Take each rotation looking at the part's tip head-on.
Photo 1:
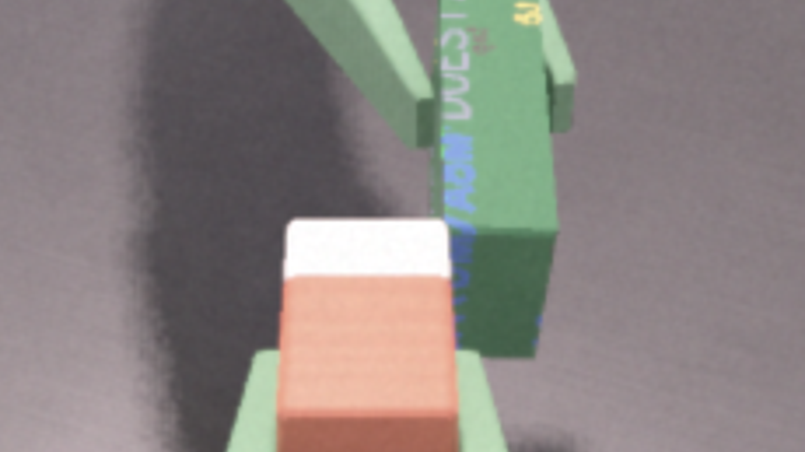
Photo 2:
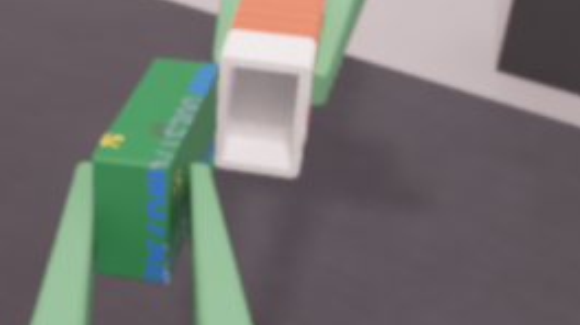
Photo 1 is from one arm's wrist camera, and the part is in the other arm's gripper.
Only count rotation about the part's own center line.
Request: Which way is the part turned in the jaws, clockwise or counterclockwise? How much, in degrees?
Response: 0.1° clockwise
